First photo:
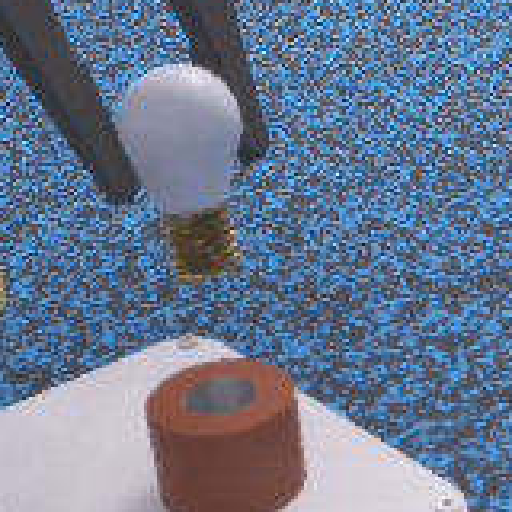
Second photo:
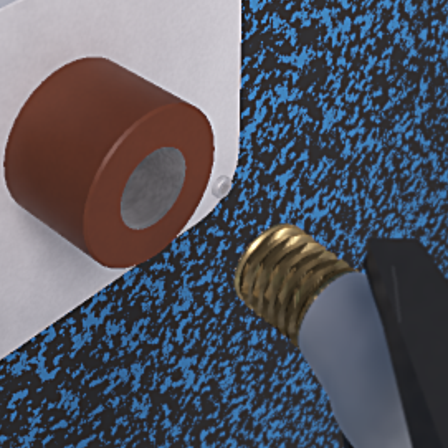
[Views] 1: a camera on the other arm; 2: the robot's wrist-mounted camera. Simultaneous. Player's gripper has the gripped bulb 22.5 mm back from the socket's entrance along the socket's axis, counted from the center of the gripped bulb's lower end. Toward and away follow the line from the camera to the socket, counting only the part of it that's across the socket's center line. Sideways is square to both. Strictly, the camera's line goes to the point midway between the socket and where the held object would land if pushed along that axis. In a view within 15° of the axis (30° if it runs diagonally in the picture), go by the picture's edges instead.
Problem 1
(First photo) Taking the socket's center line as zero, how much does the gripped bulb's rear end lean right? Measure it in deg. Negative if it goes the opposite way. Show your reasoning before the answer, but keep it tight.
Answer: Leading end at [207, 269]
30 mm back along its center line: [172, 97]
If it were straight, that would be at [182, 102]
The difference has a component of 8.4 px left
At about 6.2 px/mm, that's 8.4 / 6.2 = 1.4 mm
Its rear end leans asin(1.4 / 30) = 3° that way, so its leading end points right
Answer: -3

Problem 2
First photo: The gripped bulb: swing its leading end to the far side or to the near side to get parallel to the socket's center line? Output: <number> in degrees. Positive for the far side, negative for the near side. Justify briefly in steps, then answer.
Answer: Leading end at [207, 269]
30 mm back along its center line: [172, 97]
If it were straight, that would be at [182, 102]
The difference has a component of 7.1 px to the far side
At about 1.95 px/mm, that's 7.1 / 1.95 = 3.6 mm
Its rear end leans asin(3.6 / 30) = 7° that way, so its leading end points to the near side
Answer: 7

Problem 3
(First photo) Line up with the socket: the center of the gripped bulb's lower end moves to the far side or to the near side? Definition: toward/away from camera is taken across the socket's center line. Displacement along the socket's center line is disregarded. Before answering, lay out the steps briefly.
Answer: The first photo: leading end at [207, 269], socket at [219, 394]
The second photo: leading end at [266, 261], socket at [153, 188]
Let g be the gap along the axis, d the offset away from the first photo's camera, and s the offset to the right in the first photo
s ≈ 1.0 mm
In the first photo it looks 21.0 mm out along the axis: 0.87 g + 0.5 d = 21.0
In the second photo it looks 16.9 mm out along the axis: 0.83 g - 0.52 d - 0.21 s = 16.9
Solving: g = 22.5 mm, d = 2.9 mm
Answer: near side
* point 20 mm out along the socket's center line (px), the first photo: [204, 291]
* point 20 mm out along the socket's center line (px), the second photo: [262, 256]
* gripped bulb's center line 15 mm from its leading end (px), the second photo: [354, 330]
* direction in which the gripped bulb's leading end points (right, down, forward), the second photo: [-0.57, -0.40, 0.72]
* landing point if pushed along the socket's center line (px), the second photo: [142, 182]
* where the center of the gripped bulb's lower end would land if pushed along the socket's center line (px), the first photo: [224, 385]

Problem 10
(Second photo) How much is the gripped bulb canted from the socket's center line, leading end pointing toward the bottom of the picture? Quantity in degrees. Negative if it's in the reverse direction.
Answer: -5

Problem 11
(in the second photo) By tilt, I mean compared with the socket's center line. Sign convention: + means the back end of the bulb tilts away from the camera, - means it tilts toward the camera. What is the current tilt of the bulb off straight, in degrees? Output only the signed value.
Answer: -5

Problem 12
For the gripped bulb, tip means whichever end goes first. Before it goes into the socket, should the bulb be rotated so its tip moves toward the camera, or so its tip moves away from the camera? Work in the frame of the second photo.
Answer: It should be rotated so its tip moves toward the camera.
